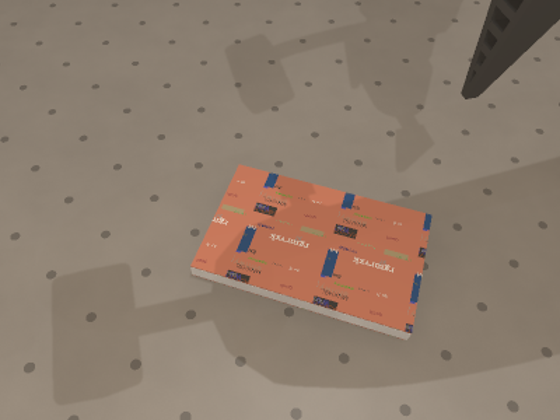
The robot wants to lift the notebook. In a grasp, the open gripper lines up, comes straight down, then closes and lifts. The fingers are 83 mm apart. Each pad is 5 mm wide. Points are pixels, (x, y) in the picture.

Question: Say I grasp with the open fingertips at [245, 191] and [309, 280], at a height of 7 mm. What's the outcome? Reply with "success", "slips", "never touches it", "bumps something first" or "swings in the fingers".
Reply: bumps something first
